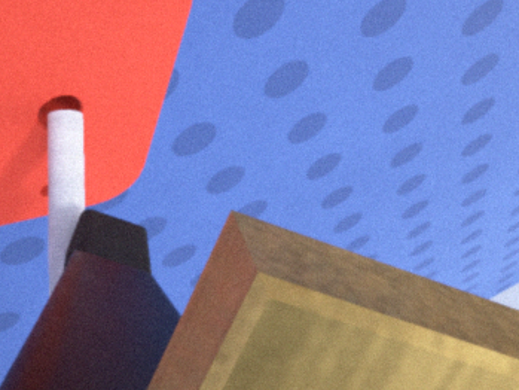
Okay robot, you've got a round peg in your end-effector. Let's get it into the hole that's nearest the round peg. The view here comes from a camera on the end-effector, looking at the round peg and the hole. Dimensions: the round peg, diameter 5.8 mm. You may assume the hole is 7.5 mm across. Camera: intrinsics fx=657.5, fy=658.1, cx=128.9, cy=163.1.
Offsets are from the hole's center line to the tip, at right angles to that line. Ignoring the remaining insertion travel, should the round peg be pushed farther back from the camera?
Yes.
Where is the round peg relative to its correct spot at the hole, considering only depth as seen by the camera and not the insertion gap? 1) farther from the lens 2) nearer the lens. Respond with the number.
2
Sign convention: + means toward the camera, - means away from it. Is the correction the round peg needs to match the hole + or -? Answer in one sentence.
The correction is -.
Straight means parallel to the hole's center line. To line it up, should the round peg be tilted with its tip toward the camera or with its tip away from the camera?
Tilt it 21° with its tip away from the camera.
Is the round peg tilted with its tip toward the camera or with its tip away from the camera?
It's tilted 21° with its tip toward the camera.
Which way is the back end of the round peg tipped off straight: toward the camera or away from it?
The back end is tipped away from the camera.
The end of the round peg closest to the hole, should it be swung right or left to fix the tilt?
It should be swung left.
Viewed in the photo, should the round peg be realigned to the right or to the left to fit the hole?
Left
